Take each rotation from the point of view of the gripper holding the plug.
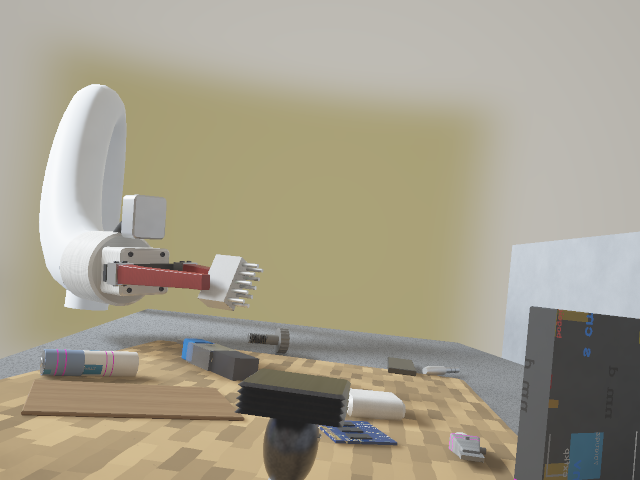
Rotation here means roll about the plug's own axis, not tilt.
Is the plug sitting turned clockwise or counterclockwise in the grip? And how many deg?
31° counterclockwise

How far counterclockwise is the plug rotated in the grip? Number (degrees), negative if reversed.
31
